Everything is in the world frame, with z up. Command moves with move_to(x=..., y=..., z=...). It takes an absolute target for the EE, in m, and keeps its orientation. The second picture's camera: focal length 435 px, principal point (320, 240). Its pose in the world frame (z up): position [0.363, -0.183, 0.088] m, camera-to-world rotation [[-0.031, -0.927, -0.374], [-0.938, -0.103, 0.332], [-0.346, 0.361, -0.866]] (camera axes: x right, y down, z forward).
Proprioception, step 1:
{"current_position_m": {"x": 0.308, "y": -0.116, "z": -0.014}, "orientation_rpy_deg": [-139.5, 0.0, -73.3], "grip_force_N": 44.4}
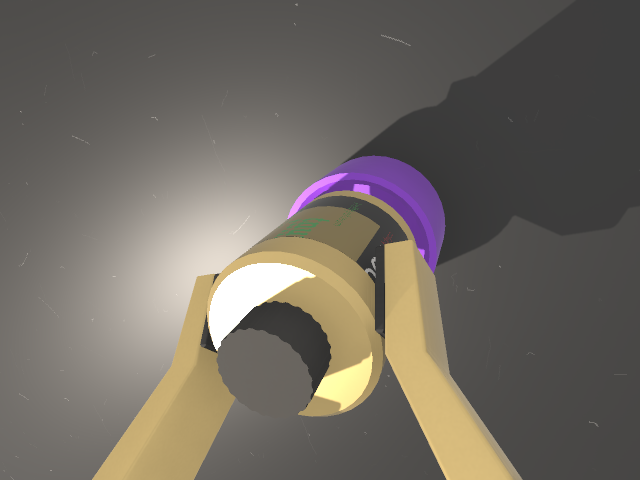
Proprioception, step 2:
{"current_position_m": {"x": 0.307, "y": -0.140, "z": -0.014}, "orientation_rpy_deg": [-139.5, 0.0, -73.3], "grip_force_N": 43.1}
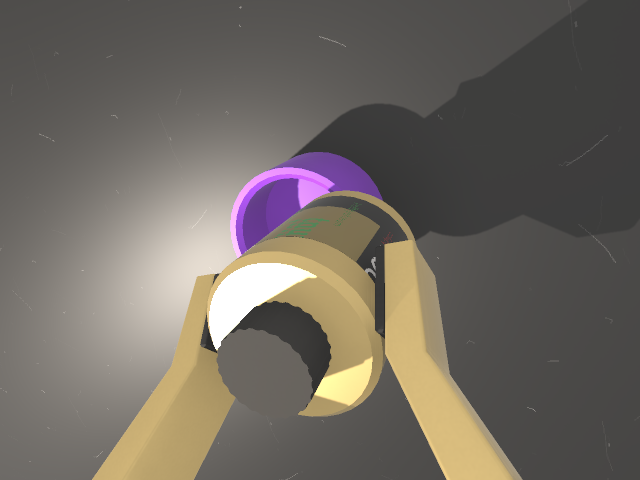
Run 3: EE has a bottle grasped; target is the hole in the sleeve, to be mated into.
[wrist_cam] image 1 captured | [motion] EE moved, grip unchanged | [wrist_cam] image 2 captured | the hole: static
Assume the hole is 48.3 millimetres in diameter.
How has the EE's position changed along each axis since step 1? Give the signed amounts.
{"x": -0.001, "y": -0.024, "z": 0.000}
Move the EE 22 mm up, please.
move_to(x=0.307, y=-0.140, z=0.008)
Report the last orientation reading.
[-139.5, 0.0, -73.3]
